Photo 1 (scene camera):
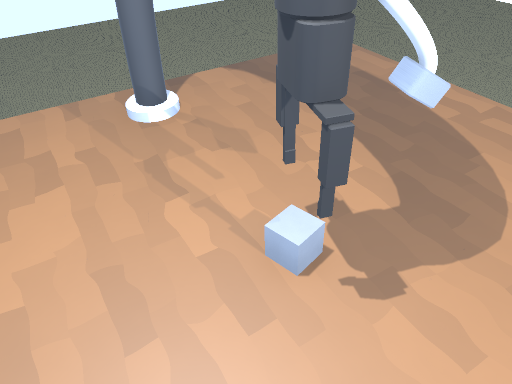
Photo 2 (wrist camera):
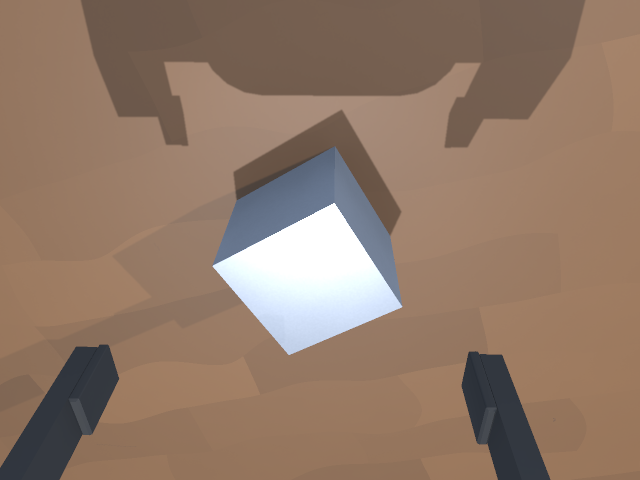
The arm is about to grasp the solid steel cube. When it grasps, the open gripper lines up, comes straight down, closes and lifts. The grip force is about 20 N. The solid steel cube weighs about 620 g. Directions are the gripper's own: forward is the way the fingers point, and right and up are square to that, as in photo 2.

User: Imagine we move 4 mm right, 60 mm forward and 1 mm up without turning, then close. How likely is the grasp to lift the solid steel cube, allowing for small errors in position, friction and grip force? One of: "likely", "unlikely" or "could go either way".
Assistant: could go either way
